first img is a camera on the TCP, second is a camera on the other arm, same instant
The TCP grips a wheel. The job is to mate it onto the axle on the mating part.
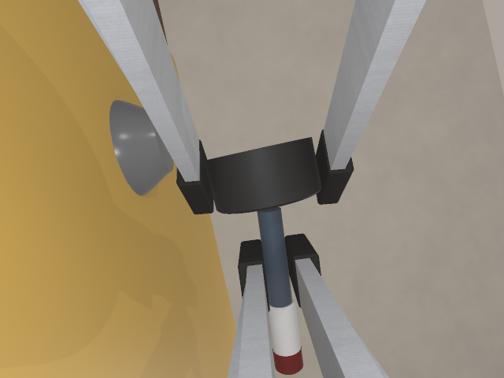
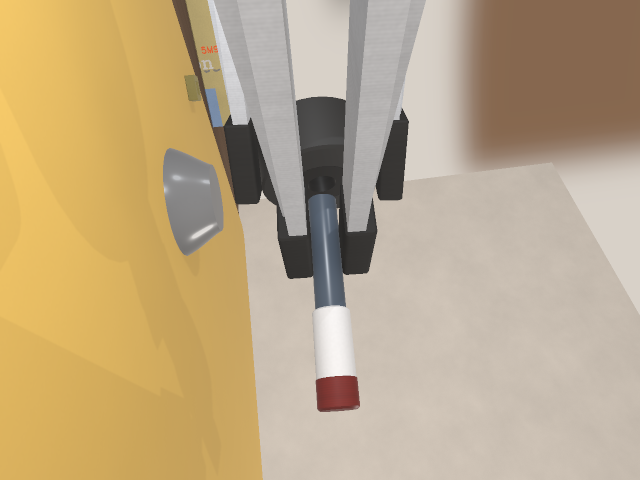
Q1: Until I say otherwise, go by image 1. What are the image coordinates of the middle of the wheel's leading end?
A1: (268, 199)
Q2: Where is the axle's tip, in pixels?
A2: (268, 209)
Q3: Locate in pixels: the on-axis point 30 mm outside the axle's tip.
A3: (258, 132)
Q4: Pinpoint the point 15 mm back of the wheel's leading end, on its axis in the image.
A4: (260, 160)
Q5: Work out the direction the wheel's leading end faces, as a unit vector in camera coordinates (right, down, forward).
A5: [0.21, 0.97, 0.12]
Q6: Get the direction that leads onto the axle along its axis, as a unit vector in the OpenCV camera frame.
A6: [0.13, 0.98, 0.12]
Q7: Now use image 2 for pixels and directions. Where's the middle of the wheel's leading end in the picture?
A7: (321, 184)
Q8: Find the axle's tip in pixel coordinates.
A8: (322, 200)
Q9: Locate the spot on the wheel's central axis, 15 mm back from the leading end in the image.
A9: (315, 148)
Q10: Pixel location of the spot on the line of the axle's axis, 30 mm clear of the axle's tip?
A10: (316, 129)
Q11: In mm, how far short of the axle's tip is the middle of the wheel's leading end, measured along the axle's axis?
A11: 5 mm
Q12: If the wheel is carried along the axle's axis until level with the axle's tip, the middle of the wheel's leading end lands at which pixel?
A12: (322, 195)
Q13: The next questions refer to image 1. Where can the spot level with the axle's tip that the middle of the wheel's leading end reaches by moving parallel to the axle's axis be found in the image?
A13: (270, 211)
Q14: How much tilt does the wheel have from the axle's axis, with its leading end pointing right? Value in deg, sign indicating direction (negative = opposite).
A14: 5
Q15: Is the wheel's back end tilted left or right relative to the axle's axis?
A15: left
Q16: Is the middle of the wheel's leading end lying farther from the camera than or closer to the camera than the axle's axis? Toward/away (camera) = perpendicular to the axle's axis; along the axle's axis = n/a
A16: closer
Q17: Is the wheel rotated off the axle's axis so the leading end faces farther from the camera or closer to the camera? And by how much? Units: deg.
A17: 0°
